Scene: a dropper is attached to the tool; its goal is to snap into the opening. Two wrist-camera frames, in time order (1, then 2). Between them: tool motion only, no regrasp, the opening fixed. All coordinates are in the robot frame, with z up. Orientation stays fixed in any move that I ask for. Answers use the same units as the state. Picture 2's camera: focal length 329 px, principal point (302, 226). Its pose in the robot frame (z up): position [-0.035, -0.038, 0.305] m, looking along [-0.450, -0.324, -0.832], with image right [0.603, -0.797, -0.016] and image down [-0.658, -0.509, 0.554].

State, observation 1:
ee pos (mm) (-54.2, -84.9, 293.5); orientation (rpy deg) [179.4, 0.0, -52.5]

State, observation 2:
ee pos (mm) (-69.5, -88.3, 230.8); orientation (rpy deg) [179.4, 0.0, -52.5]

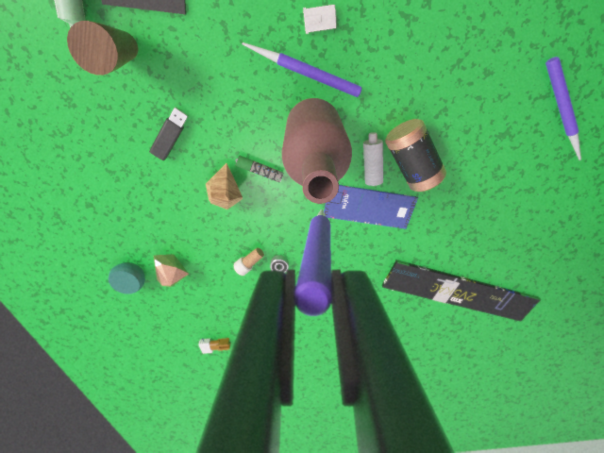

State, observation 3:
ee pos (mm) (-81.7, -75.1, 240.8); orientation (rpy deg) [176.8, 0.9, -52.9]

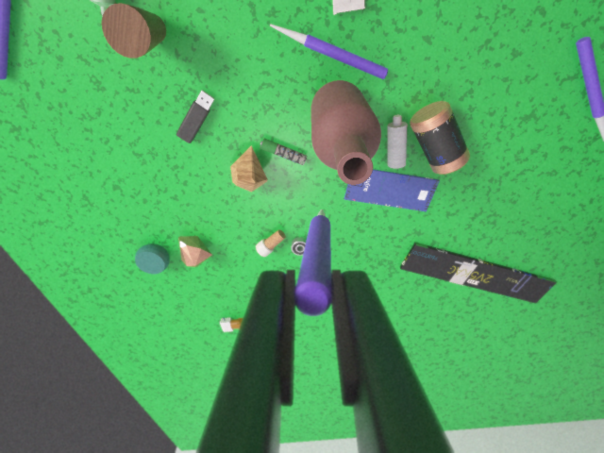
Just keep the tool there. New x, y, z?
(-81.7, -75.1, 240.8)

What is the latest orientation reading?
[176.8, 0.9, -52.9]

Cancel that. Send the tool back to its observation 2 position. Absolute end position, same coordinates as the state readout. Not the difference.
(-69.5, -88.3, 230.8)
